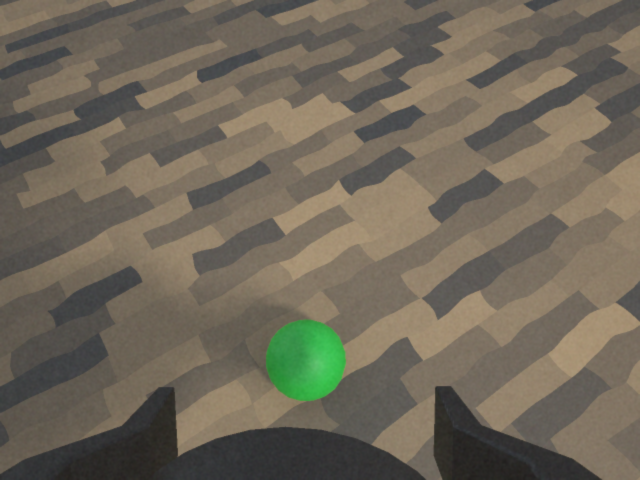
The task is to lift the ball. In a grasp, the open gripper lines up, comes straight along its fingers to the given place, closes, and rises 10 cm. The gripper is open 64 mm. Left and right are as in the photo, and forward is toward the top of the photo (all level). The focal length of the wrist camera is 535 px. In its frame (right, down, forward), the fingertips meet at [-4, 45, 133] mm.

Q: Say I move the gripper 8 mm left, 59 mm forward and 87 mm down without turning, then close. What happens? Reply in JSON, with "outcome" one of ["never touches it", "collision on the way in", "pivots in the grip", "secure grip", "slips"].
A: {"outcome": "secure grip"}

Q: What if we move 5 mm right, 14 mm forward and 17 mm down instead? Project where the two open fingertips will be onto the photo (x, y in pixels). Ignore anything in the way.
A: [214, 392] and [436, 391]

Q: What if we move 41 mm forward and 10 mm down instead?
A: [204, 297] and [412, 296]
